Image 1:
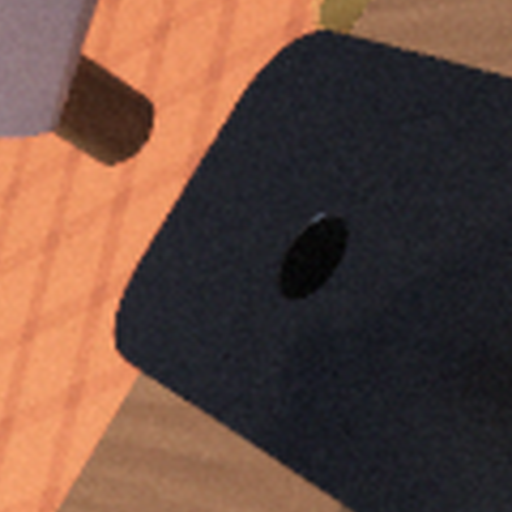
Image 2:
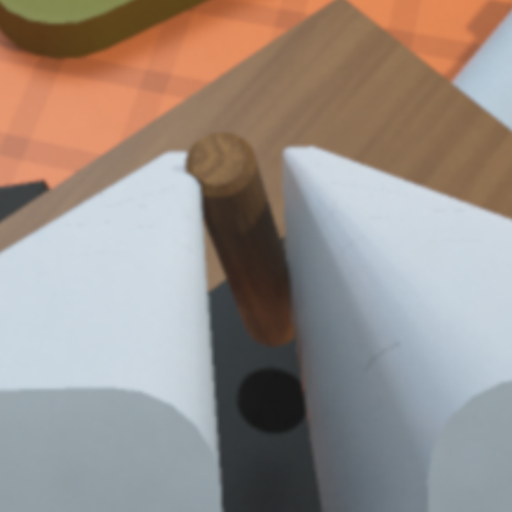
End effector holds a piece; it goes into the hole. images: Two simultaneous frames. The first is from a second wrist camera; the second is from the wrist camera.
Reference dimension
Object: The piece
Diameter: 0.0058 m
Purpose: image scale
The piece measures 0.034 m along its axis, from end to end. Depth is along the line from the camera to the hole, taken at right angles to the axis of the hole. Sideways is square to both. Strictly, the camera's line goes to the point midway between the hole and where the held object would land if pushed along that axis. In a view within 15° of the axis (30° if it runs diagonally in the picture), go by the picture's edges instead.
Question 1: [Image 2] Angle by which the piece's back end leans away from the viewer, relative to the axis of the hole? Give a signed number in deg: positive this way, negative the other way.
-8.3

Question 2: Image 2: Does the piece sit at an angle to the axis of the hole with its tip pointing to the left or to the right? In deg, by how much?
right, 7.8°

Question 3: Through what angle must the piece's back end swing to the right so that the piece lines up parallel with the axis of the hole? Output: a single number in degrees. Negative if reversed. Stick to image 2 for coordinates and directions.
7.8
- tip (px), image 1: [130, 134]
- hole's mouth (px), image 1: [311, 256]
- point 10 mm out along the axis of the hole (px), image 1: [209, 190]
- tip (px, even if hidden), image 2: [274, 320]
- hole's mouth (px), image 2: [272, 399]
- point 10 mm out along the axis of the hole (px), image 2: [273, 354]
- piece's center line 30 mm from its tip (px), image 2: [226, 182]
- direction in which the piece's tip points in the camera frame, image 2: [0.25, 0.58, 0.78]
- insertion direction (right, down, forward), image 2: [0.10, 0.69, 0.72]
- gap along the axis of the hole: 17.6 mm
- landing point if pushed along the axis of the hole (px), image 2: [272, 403]
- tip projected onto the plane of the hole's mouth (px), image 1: [316, 253]
